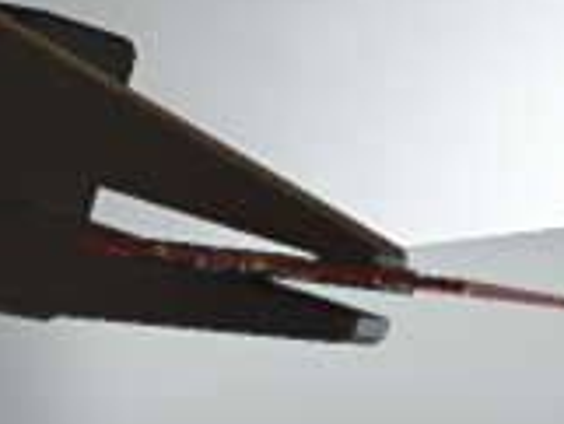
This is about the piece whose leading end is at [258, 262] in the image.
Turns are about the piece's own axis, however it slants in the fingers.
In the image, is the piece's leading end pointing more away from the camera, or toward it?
toward
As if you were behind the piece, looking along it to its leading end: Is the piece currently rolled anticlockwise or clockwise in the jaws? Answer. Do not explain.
clockwise
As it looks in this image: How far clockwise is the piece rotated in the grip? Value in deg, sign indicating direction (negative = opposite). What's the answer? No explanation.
-10
